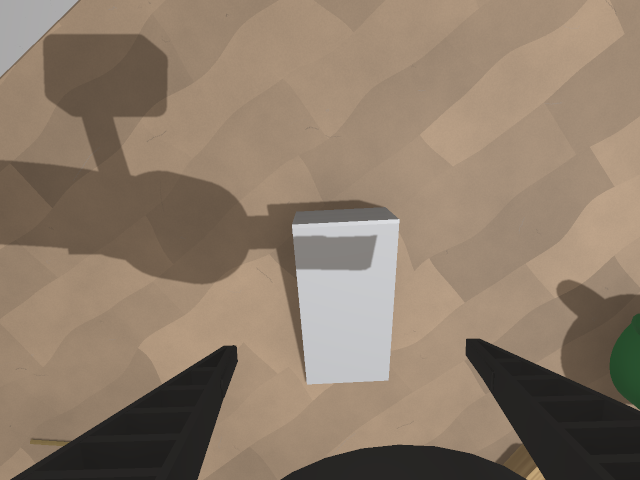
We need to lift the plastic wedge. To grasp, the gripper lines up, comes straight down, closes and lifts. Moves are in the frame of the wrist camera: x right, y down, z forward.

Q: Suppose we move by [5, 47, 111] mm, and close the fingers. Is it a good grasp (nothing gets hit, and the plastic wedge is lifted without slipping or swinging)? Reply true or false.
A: false

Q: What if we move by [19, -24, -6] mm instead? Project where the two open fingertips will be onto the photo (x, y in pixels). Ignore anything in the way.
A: [290, 285] and [528, 279]

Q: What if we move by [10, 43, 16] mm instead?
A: [272, 450] and [476, 444]

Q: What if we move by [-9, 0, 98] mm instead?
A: [256, 306] and [391, 302]

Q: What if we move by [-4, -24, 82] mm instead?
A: [260, 268] and [405, 264]
